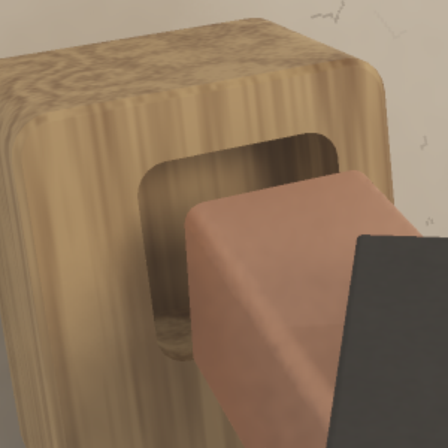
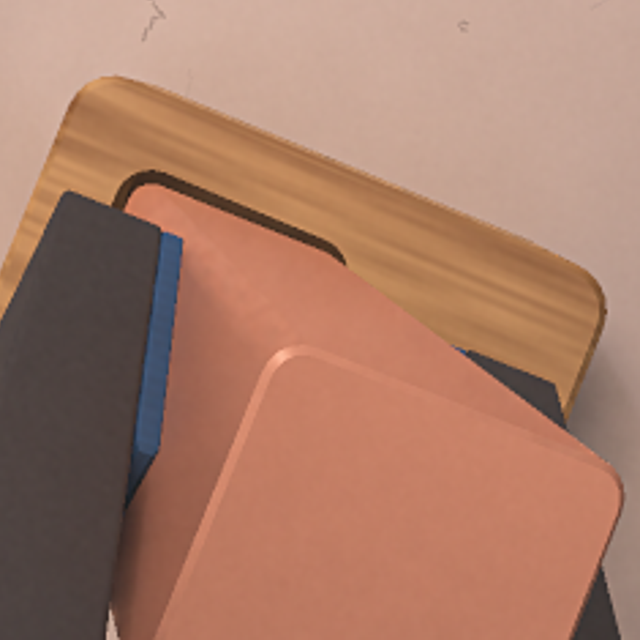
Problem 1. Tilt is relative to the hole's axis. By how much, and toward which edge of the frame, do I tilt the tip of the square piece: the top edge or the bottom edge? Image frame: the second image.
5° toward the bottom edge

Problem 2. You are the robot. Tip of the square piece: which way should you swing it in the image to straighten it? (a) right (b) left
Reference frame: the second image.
a

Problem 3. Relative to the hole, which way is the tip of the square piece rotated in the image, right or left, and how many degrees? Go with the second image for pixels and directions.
Left, 11 degrees
